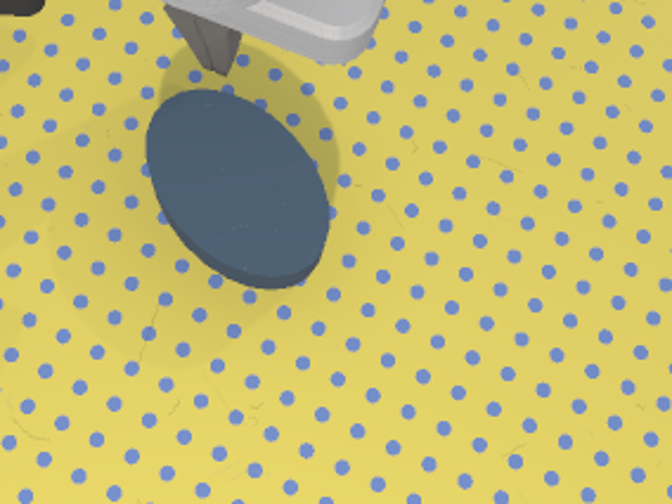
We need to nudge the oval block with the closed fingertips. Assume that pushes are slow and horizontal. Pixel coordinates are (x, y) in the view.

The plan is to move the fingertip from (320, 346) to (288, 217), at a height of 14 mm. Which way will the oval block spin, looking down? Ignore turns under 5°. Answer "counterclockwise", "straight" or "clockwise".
counterclockwise
